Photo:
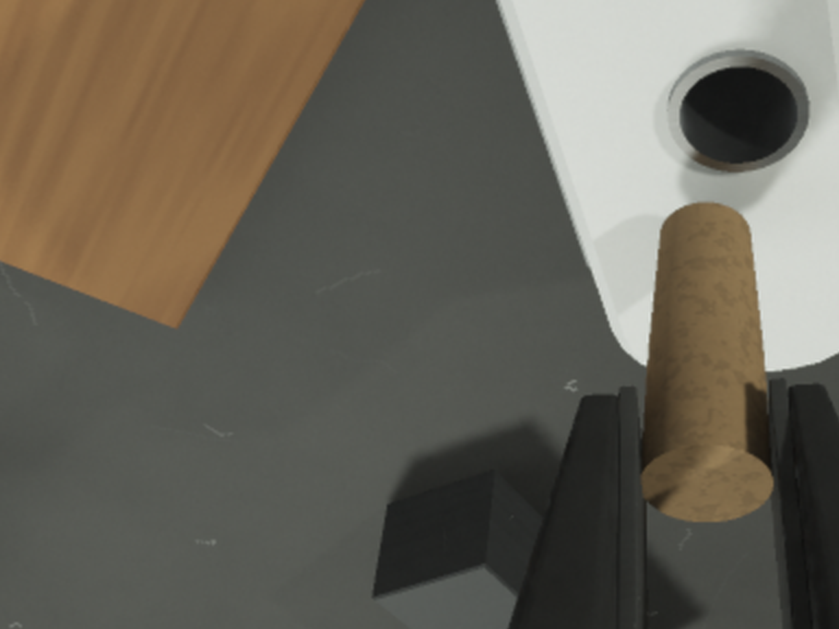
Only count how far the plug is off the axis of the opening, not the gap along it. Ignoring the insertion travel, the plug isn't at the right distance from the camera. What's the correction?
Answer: Bring it closer to the camera.
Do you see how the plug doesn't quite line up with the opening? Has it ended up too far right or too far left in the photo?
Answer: It's ended up too far left.
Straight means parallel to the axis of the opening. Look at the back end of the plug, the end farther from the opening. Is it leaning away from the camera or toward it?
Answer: Away
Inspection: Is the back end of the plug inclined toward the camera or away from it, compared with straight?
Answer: The back end is inclined 2° away from the camera.
